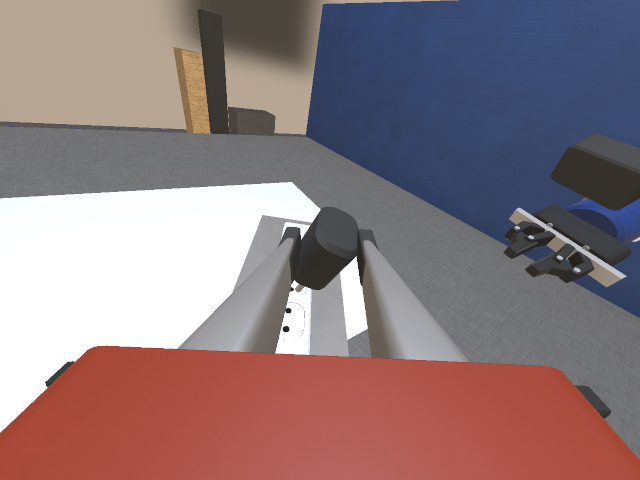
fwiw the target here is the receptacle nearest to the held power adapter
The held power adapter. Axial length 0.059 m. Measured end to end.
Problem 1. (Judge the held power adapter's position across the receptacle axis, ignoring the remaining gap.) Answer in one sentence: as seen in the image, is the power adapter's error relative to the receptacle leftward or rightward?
Its error is rightward.
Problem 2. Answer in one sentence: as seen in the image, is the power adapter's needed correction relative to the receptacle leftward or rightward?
Its needed correction is leftward.
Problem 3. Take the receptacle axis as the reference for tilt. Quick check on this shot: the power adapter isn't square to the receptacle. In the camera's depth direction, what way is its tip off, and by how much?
Away from the camera, 11.4°
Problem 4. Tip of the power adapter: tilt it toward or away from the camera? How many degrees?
Toward, 11.4°
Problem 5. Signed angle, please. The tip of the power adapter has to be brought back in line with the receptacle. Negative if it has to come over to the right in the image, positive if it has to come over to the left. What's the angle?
-16.6°
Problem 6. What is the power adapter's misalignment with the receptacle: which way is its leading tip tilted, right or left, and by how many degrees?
Left, 16.6 degrees
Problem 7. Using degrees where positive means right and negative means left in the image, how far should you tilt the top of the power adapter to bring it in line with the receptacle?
-16.6°
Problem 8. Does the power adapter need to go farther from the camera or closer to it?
Farther from the camera, by 5.0 mm.
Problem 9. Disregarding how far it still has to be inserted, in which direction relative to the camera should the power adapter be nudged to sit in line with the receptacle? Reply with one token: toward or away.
away
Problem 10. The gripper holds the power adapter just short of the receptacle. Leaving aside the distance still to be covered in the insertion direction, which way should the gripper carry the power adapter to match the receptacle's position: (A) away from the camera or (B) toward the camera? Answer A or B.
A
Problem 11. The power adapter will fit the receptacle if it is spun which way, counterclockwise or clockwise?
counterclockwise
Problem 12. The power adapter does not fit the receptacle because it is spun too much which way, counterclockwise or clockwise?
clockwise
